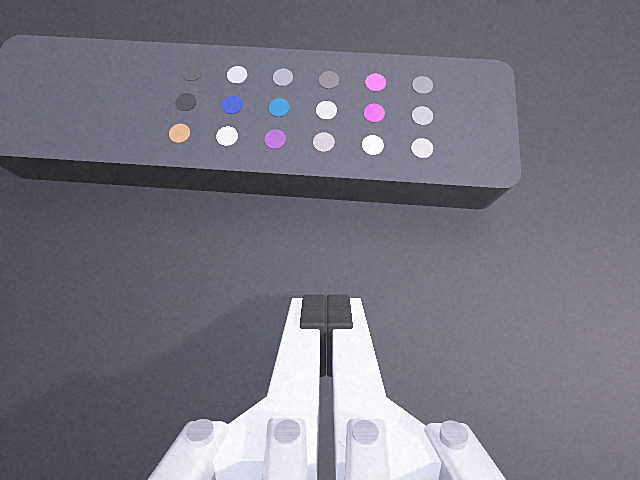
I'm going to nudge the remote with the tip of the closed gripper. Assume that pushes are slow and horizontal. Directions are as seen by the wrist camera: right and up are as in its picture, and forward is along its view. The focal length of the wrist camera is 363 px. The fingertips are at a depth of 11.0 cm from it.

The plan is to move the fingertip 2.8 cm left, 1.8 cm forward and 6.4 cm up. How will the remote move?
It slides along with almost no turn.
